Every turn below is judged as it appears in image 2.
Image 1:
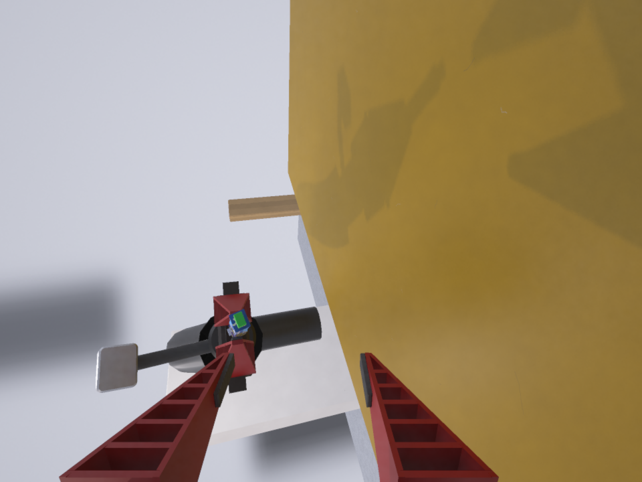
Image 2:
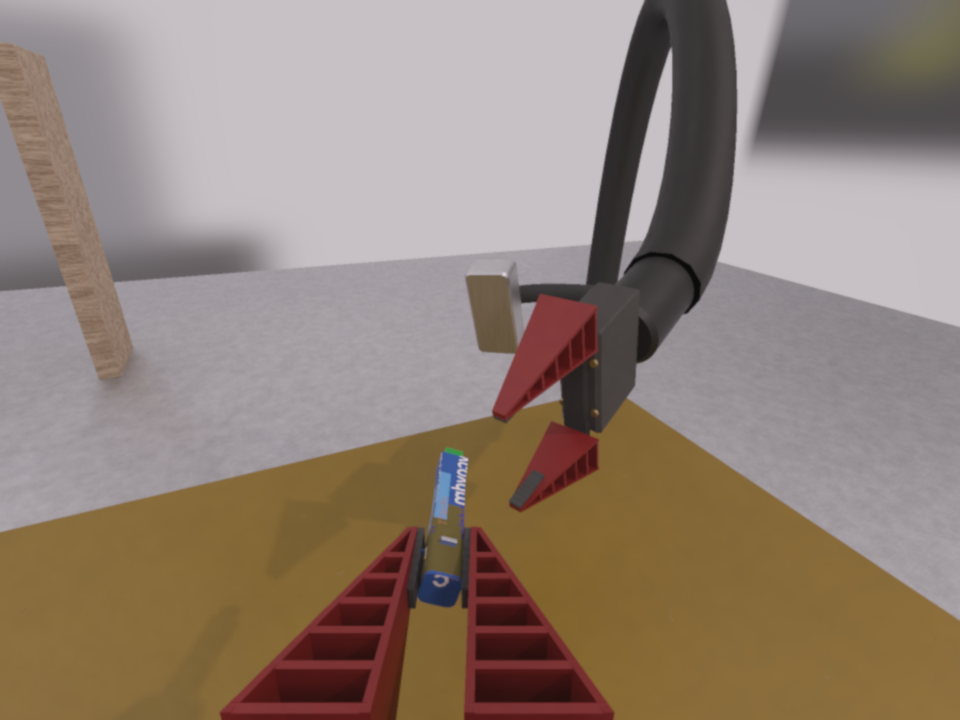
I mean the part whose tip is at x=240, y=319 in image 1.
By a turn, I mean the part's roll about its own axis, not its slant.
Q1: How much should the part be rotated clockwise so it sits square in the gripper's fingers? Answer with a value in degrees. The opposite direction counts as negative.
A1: -17
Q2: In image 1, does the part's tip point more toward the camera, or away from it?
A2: Toward
